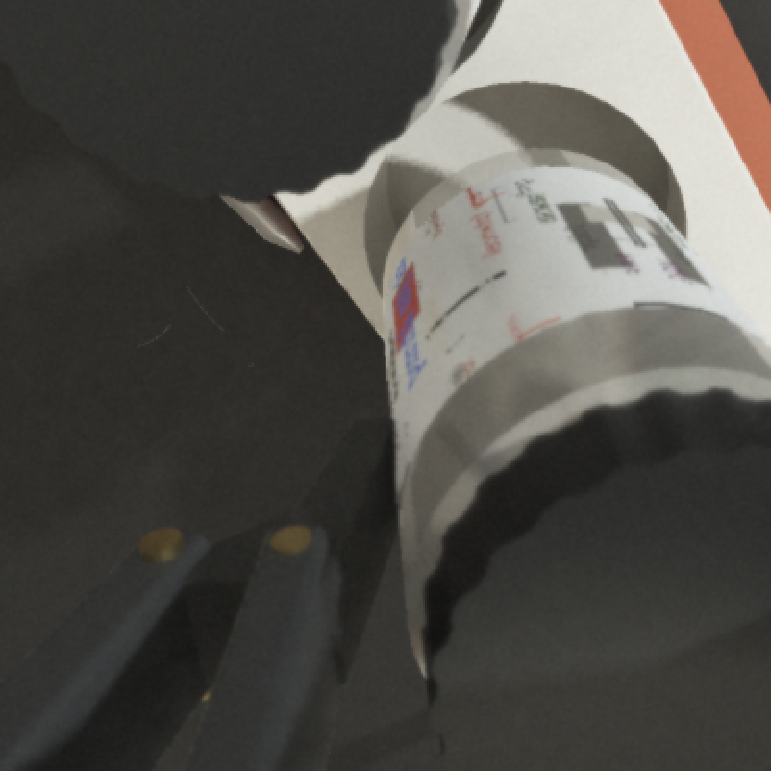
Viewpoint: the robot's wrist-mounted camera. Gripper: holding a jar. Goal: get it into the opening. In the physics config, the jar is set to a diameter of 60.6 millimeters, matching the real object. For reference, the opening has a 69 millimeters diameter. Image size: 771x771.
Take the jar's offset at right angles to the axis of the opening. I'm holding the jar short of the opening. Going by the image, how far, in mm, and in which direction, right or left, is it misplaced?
1 mm, right
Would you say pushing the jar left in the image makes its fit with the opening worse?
No
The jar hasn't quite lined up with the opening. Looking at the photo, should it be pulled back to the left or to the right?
It should be pulled back to the left.
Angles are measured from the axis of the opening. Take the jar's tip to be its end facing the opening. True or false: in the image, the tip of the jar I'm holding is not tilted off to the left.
False
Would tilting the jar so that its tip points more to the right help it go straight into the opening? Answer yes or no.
yes
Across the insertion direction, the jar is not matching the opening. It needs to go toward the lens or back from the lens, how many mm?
Toward the lens, 6 mm.
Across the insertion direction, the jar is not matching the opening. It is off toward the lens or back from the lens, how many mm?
Back from the lens, 6 mm.
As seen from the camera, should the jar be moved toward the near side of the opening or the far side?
near
